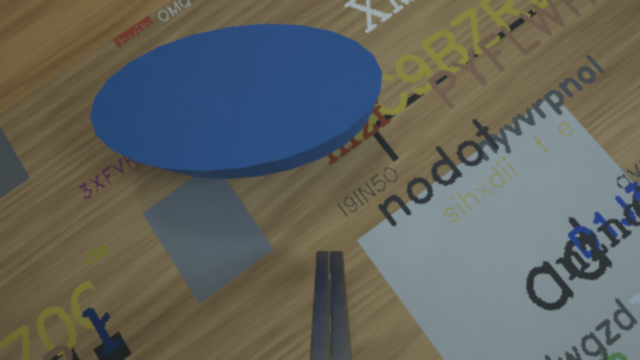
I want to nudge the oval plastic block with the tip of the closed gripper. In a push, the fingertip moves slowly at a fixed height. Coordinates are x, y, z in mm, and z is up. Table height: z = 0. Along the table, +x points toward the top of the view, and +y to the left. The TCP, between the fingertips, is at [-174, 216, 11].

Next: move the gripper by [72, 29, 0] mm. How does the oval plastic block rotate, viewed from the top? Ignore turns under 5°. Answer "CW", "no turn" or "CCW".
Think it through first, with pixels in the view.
The push goes from [329, 263] to [255, 72].
In the view, it goes mostly up.
The center of mass is at [244, 106].
The push's line passes right of the center of mass.
Pushing up, right of the center of mass, turns it counterclockwise.
Answer: CCW
